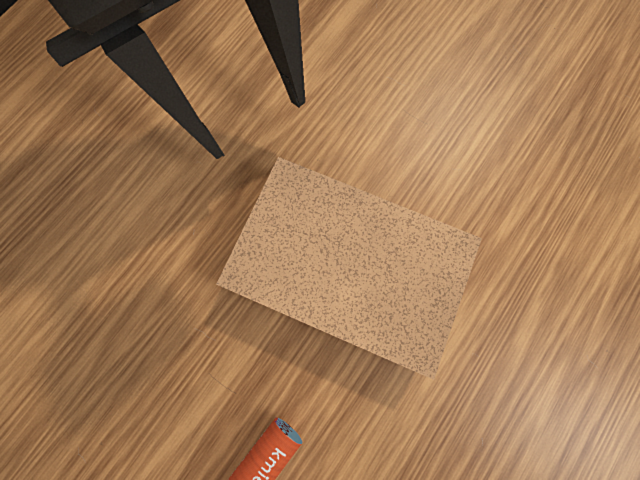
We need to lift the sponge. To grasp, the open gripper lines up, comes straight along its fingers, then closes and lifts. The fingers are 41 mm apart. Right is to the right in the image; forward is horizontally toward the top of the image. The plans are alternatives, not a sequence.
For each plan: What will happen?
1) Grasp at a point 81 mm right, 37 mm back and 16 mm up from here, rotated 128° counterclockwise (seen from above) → The fingers miss it, and close on air.
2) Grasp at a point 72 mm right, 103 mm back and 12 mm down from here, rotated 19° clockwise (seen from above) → A finger hits the sponge on the way in.
